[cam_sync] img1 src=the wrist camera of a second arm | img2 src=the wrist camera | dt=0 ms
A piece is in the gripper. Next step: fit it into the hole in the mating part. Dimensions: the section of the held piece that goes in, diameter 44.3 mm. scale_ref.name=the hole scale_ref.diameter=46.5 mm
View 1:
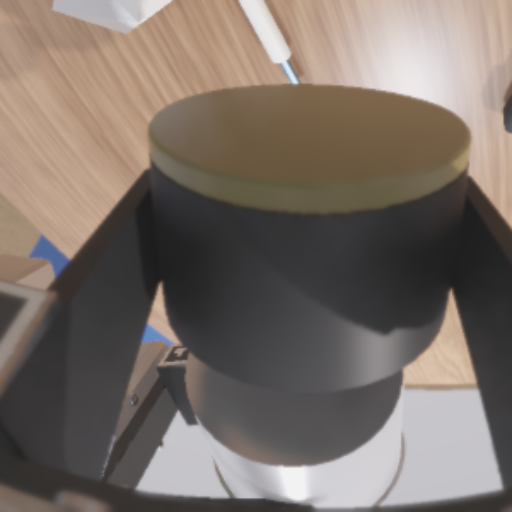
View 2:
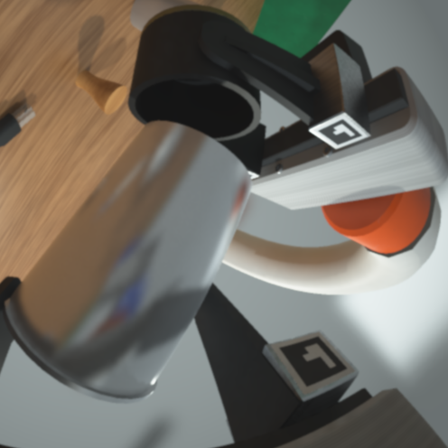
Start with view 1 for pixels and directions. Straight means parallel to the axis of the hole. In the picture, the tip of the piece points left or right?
left
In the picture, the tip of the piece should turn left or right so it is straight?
right
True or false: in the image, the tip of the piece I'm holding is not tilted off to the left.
False
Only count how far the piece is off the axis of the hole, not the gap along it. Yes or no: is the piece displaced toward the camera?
Yes
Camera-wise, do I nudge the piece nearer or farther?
farther
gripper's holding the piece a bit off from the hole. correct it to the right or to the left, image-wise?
to the right
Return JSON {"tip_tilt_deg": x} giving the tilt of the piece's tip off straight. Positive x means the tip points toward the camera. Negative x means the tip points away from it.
{"tip_tilt_deg": 22}
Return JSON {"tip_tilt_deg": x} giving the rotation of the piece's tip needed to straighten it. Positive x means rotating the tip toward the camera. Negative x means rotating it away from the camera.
{"tip_tilt_deg": -22}
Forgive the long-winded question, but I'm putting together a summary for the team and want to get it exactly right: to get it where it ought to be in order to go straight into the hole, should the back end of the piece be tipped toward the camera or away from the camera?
Toward
